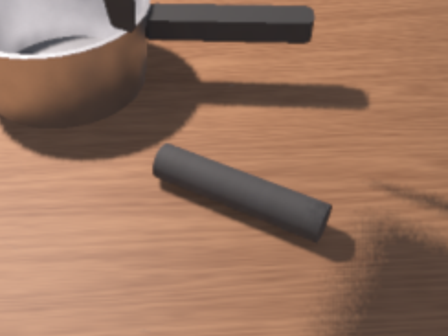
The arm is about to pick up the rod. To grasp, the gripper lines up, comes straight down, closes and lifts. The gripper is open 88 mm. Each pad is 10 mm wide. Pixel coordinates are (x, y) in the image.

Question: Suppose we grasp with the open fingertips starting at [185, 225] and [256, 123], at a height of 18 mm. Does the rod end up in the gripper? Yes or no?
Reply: No
